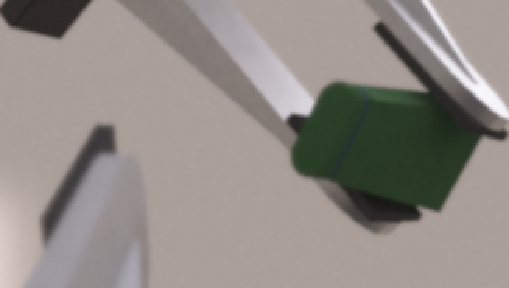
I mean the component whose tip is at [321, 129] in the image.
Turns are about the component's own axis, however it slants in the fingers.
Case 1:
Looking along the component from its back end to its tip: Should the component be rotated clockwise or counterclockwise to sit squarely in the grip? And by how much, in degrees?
18° counterclockwise
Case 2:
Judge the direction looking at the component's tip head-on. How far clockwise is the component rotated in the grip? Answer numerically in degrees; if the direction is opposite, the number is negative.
-18
